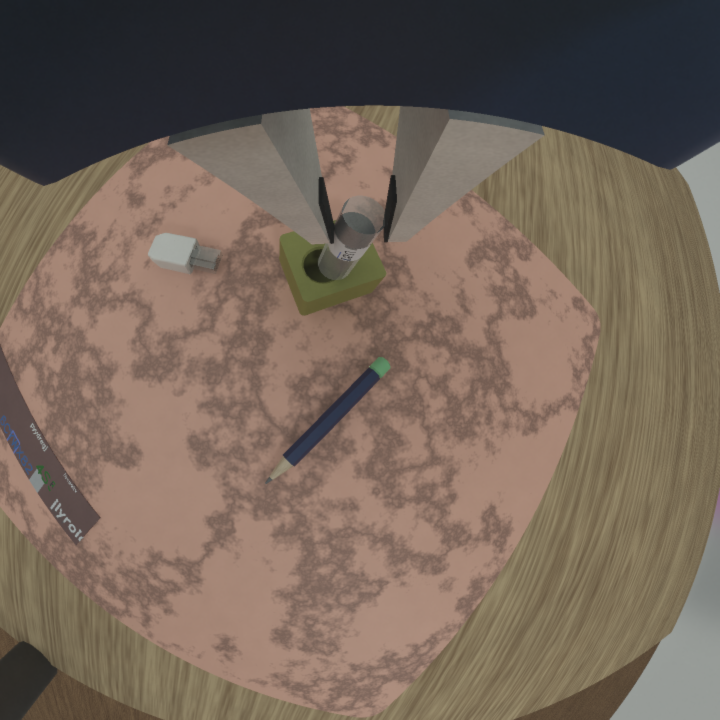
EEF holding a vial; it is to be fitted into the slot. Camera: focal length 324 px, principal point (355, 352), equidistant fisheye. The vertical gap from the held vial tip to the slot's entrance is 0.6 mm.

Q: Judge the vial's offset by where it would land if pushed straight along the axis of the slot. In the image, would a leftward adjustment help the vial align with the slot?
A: Yes

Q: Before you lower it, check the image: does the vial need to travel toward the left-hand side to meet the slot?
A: Yes

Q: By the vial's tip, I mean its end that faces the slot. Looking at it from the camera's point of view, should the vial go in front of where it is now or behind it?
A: front

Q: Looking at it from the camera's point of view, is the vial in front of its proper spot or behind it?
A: behind

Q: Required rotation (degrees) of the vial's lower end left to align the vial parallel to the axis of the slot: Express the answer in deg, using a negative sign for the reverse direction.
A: -4
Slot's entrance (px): (322, 264)
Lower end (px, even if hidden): (334, 265)
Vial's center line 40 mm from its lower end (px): (358, 224)
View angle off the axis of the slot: 26°
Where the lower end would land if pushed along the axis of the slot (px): (334, 265)
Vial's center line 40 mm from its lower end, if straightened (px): (352, 222)
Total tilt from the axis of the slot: 4°
